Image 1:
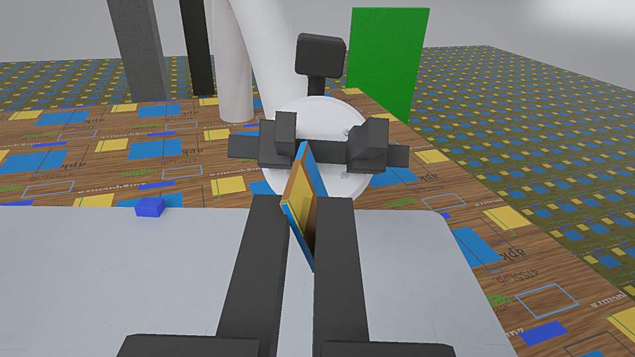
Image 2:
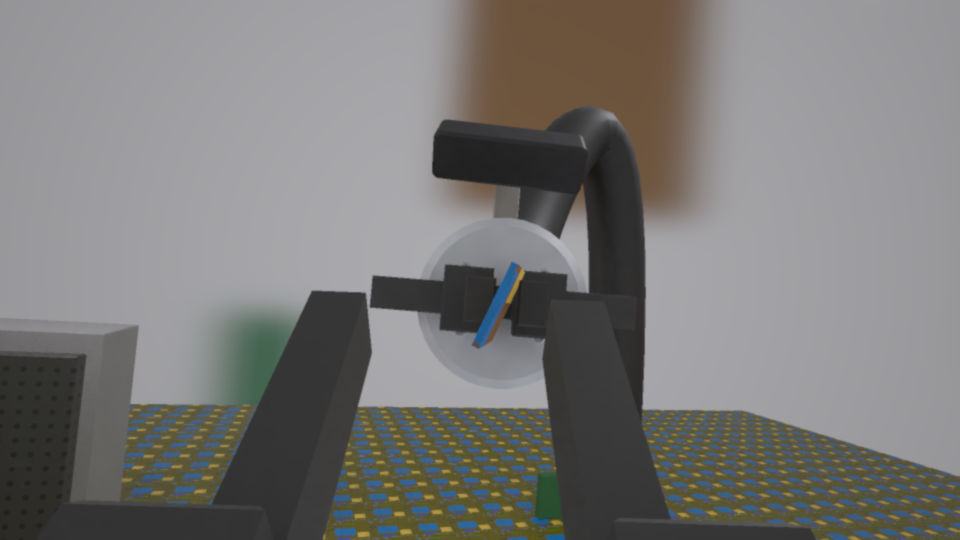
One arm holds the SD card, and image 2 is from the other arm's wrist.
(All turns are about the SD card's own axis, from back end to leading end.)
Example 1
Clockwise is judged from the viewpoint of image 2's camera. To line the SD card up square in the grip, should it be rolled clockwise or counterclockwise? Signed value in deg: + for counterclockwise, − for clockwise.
+21
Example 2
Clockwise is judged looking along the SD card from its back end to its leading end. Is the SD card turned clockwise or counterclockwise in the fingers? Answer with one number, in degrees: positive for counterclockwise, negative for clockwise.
+21
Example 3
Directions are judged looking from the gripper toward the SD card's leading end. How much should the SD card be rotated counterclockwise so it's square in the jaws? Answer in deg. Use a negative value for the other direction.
-21
